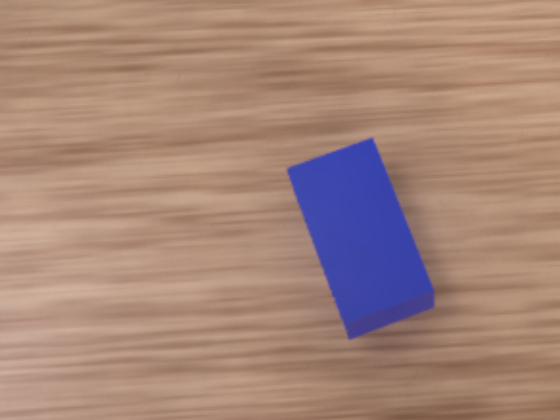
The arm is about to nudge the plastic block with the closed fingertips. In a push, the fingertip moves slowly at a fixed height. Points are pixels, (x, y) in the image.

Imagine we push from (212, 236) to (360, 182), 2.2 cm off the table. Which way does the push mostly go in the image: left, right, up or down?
right

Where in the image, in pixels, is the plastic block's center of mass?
(360, 238)

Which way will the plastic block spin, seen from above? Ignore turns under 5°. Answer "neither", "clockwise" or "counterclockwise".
clockwise
